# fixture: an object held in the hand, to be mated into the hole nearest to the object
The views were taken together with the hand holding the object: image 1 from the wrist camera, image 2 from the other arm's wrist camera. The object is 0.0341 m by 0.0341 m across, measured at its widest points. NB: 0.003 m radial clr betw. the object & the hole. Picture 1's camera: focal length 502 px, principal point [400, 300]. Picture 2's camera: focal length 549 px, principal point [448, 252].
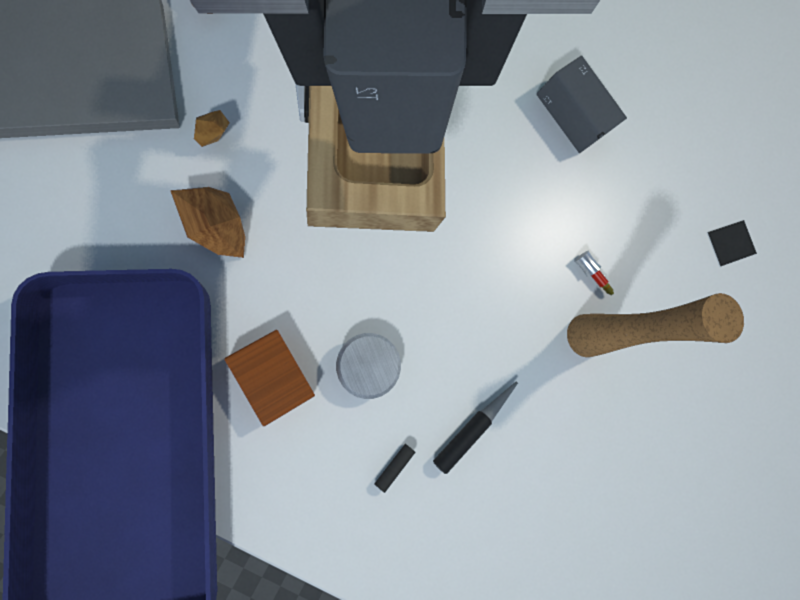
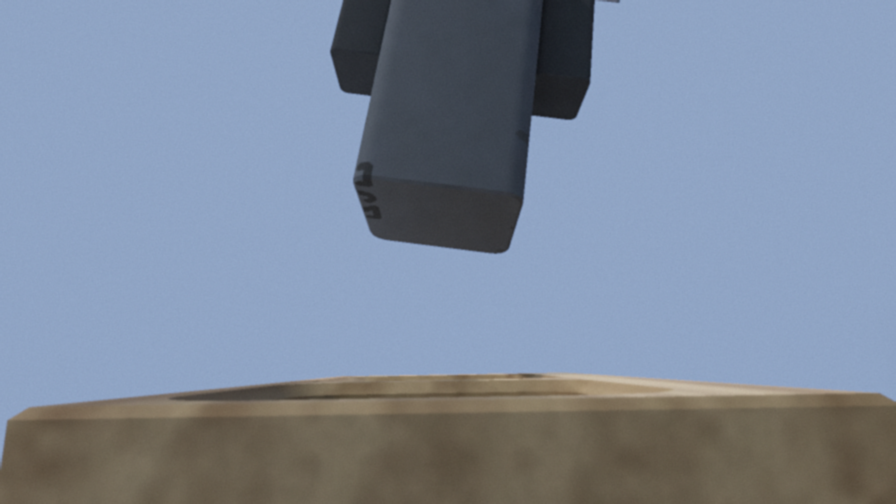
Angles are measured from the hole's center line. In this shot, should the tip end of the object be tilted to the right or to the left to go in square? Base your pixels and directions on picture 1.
It should be tilted to the left.
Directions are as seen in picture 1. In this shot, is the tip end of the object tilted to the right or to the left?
It's tilted to the right.
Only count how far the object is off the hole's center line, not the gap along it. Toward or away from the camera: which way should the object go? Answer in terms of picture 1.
Away from the camera
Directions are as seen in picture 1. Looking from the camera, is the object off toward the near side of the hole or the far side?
Near side
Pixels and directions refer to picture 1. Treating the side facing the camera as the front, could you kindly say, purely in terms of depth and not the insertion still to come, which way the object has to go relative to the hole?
Toward the back
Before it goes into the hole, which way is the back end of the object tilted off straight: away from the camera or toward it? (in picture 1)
The back end is tilted 10° toward the camera.
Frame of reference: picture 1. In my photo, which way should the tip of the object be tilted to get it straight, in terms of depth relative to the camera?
Toward the camera
